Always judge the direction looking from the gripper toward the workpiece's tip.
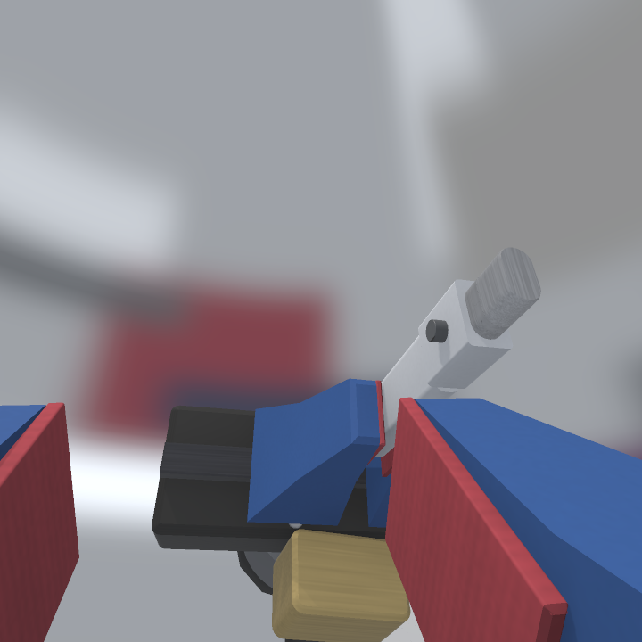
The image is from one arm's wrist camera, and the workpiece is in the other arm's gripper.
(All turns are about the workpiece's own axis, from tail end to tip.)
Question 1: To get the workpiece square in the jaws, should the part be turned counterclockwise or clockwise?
Counterclockwise
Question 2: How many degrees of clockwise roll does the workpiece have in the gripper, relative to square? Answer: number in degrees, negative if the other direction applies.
3
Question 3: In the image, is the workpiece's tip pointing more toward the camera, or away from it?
Toward
